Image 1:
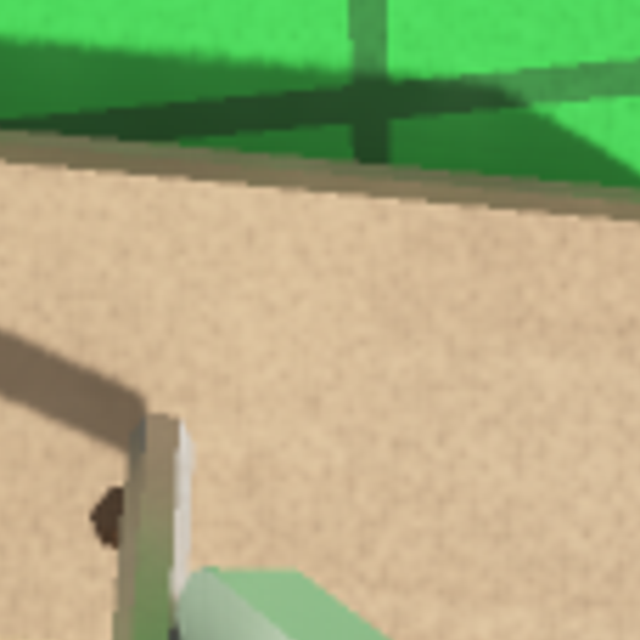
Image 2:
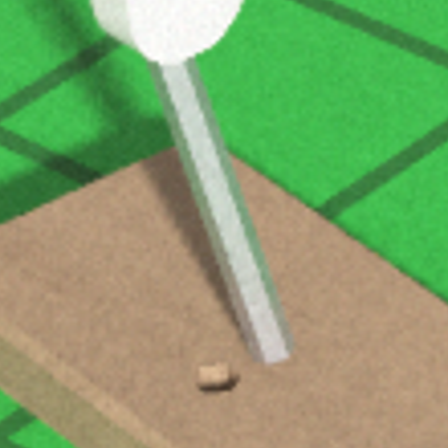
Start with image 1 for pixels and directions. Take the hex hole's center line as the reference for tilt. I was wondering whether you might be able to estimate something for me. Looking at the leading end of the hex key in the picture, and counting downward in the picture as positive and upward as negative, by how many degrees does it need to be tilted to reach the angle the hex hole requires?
+5°

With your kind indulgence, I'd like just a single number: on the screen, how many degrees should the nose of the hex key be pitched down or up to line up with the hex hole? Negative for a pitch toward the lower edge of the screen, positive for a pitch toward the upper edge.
-5°

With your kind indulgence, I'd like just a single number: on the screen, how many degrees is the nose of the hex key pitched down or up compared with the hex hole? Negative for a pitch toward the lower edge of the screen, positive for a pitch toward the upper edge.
+5°

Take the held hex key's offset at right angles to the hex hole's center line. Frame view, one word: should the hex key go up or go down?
down

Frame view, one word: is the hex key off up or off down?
up

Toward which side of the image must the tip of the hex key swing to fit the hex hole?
Left

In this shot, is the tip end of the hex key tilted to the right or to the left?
It's tilted to the right.

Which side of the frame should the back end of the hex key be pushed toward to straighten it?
Right

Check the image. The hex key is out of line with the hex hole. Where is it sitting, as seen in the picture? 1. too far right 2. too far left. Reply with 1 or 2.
1

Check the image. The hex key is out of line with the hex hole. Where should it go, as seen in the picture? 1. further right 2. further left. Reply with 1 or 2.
2

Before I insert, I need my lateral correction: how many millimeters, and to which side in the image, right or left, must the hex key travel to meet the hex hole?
1.6 mm, left
